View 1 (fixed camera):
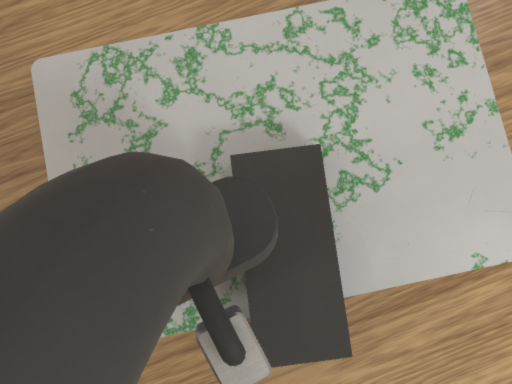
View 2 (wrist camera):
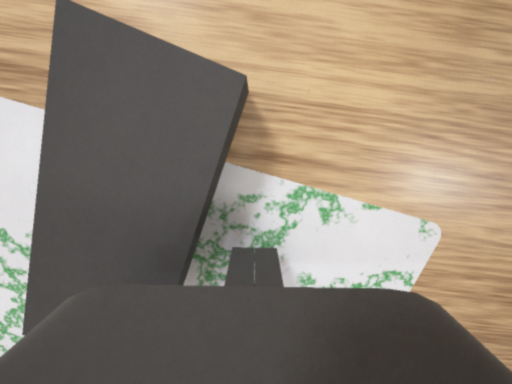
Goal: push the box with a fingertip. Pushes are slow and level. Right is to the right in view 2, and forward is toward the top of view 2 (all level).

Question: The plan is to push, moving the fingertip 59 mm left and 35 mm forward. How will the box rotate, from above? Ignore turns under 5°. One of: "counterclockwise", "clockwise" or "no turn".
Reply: counterclockwise
